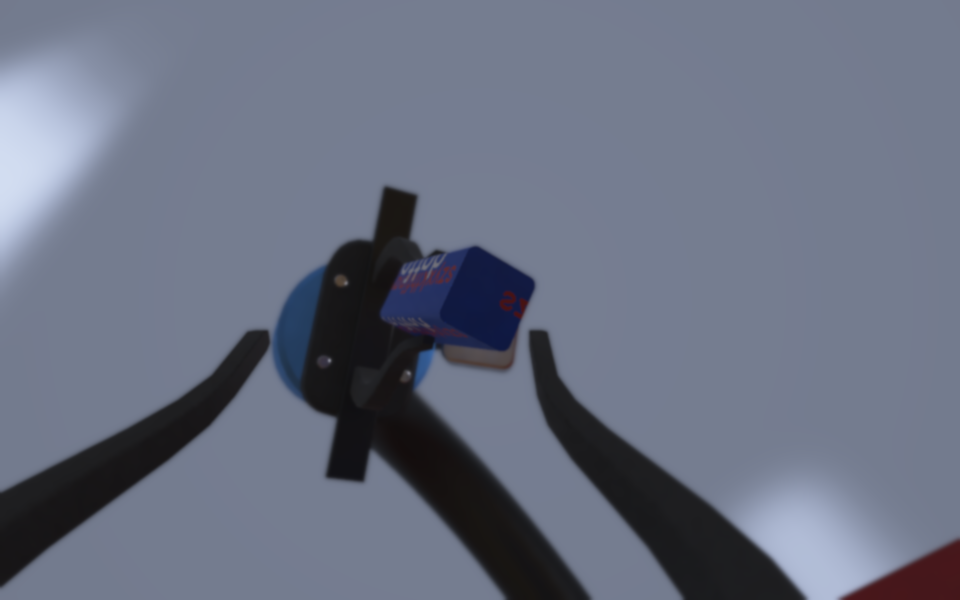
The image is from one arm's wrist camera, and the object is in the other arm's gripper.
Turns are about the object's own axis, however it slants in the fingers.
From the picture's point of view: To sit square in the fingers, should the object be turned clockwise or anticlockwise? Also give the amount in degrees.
anticlockwise, 13.9°

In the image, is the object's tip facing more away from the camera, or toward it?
toward

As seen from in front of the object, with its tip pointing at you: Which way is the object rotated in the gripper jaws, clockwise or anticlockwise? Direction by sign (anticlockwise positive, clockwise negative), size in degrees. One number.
-13.9

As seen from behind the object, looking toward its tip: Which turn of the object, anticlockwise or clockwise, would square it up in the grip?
clockwise
